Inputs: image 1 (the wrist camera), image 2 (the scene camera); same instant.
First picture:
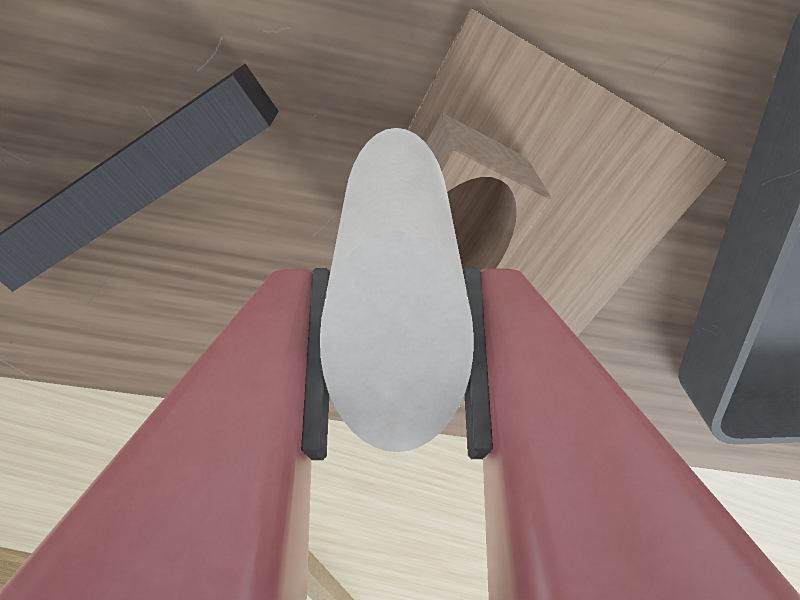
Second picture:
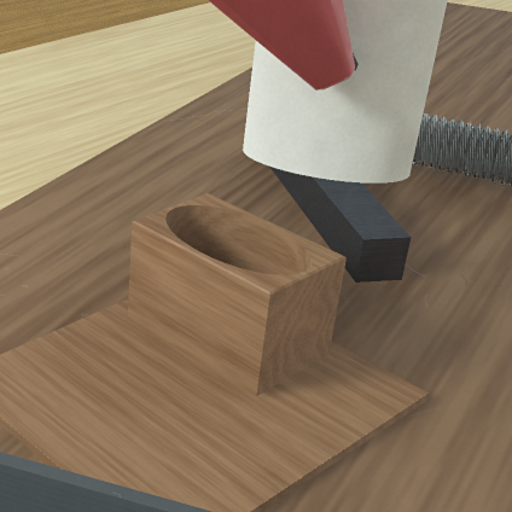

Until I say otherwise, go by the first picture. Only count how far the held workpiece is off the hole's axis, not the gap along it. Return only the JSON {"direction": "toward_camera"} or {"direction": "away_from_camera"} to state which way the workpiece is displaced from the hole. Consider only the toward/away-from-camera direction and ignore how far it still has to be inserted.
{"direction": "toward_camera"}

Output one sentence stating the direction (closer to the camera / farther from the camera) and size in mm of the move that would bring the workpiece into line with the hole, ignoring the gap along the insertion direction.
Move it 16 mm farther from the camera.

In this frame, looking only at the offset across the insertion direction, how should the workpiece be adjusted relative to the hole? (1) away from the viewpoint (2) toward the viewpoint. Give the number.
1

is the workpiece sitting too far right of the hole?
no

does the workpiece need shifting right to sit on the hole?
yes

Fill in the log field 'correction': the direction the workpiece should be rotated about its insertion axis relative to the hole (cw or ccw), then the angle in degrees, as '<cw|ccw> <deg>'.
cw 27
